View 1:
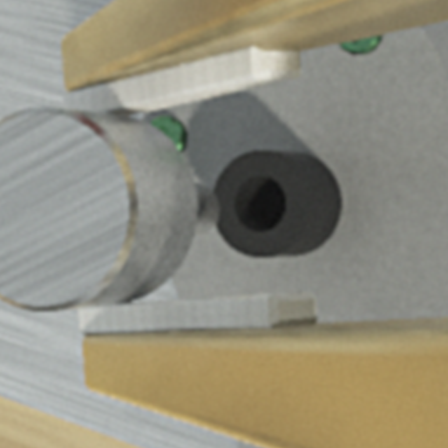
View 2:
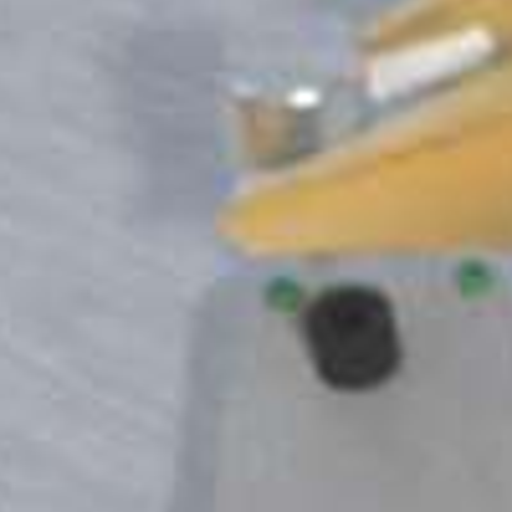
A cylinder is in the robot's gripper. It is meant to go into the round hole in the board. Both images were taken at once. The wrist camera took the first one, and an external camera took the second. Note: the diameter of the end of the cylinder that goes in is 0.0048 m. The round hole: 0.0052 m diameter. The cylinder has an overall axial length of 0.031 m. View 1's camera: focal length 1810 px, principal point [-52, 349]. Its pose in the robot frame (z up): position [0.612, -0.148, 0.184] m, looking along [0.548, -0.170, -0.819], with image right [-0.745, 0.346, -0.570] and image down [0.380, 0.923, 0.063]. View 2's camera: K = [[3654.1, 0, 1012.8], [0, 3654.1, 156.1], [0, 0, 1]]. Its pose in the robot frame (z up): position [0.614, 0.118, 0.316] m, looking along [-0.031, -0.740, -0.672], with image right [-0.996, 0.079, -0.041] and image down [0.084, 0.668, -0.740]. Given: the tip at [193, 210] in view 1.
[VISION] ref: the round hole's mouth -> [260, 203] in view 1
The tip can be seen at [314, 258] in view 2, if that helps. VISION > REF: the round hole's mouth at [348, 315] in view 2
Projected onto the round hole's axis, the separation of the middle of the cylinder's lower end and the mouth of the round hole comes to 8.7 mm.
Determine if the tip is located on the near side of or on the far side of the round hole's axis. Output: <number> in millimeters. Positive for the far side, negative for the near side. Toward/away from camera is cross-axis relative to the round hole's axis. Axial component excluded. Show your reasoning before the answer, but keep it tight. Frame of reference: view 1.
View 1: tip at [193, 210], round hole at [260, 203]
View 2: tip at [314, 258], round hole at [348, 315]
Let g be the gap along the axis, d the offset away from view 1's camera, and s the offset downward in view 1
s ≈ 0.6 mm
In view 1 it looks 5.8 mm out along the axis: 0.42 g + 0.91 d = 5.8
In view 2 it looks 7.0 mm out along the axis: 0.73 g + 0.41 d - 0.55 s = 7.0
Solving: g = 8.7 mm, d = 2.3 mm
So: 2.3

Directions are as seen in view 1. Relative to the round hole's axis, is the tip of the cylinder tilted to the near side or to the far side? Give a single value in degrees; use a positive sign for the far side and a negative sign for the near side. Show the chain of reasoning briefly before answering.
Tip at [193, 210]
30 mm back along its center line: [47, 209]
If it were straight, that would be at [9, 209]
The difference has a component of 36.1 px to the near side
At about 11.37 px/mm, that's 36.1 / 11.37 = 3.2 mm
Its tail end leans asin(3.2 / 30) = 6° that way, so its tip points to the far side
So: 6

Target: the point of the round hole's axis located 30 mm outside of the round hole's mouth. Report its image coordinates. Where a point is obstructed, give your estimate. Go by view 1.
[95, 202]

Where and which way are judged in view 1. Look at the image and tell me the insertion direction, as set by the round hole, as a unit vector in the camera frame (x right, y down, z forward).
[0.57, -0.06, 0.82]

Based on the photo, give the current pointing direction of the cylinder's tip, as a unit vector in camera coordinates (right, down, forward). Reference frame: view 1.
[0.48, -0.07, 0.87]

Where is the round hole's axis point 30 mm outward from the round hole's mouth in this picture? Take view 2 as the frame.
[302, 114]

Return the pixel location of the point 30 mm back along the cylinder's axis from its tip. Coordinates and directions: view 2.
[293, 58]

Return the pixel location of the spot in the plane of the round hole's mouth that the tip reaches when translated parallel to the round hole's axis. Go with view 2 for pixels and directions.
[328, 314]

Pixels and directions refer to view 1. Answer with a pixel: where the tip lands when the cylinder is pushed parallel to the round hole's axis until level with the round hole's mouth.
[237, 210]

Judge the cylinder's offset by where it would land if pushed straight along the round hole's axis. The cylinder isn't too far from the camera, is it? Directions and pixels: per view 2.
Yes, it is.

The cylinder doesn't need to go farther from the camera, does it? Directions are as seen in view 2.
No, it doesn't.

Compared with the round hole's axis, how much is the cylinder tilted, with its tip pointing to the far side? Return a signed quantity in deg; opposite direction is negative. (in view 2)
4

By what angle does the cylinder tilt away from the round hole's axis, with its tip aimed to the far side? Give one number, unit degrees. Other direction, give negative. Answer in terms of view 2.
4
